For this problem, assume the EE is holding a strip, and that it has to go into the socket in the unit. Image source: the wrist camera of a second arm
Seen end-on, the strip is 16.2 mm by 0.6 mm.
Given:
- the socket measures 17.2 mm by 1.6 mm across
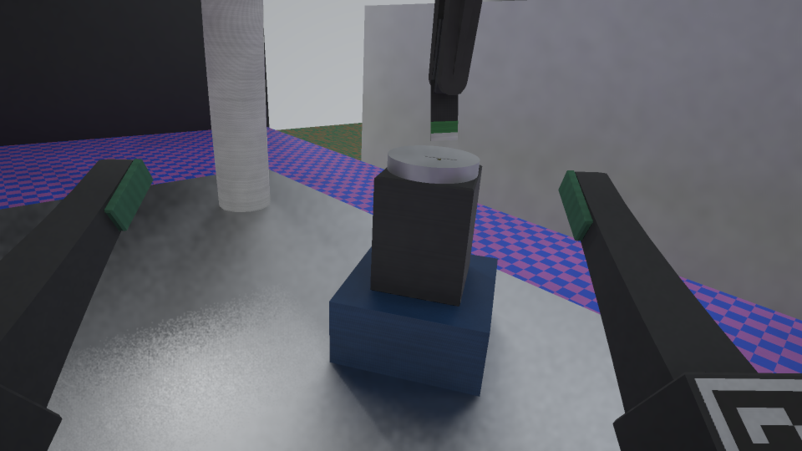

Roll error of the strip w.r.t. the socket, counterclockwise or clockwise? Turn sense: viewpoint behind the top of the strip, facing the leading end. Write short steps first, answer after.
Across its leading end, its midline runs from [431, 141] to [457, 139]
Matched to the socket, that would run from [429, 140] to [459, 140]
So it's rolled about 38° counterclockwise
So: Counterclockwise
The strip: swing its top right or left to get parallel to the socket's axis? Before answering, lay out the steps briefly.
Leading end at [444, 140]
20 mm back along its center line: [444, 101]
If it were straight, that would be at [448, 102]
The difference has a component of 3.4 px left
At about 1.93 px/mm, that's 3.4 / 1.93 = 1.8 mm
Its top leans asin(1.8 / 20) = 5° that way, so its leading end points right
So: Right
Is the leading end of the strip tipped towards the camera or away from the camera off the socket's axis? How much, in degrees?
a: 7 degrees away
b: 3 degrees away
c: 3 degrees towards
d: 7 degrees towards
d
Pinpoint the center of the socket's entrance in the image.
[440, 158]
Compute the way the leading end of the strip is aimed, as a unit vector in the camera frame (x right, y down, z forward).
[0.02, 0.97, 0.25]
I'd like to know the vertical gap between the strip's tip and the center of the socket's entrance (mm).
8.6 mm
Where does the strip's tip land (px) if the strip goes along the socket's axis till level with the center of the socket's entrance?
[442, 156]
